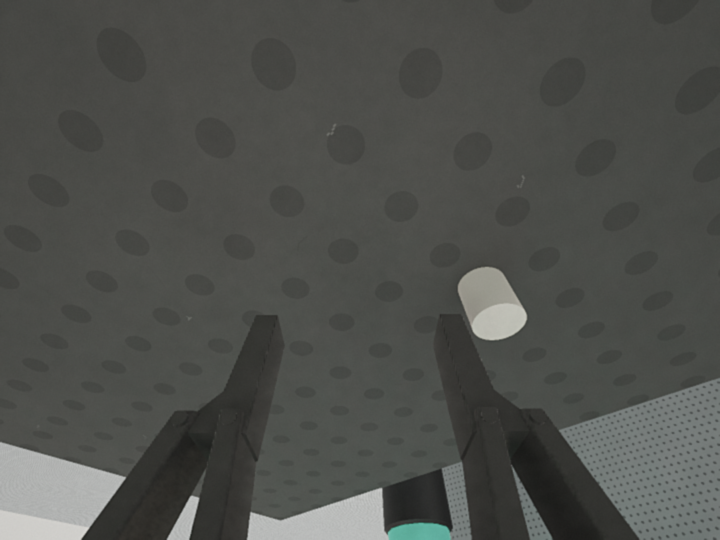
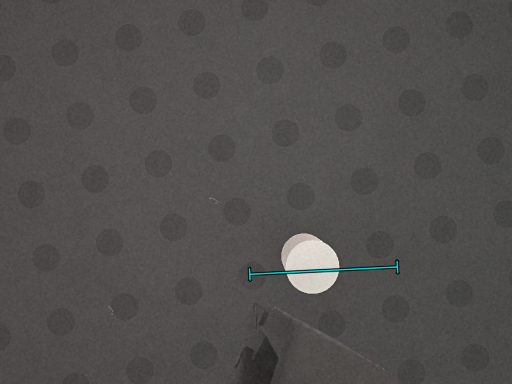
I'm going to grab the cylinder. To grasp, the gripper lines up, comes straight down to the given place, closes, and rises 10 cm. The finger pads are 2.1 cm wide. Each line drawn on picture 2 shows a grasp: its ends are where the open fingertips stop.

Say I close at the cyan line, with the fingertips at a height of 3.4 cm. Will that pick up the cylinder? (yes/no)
no
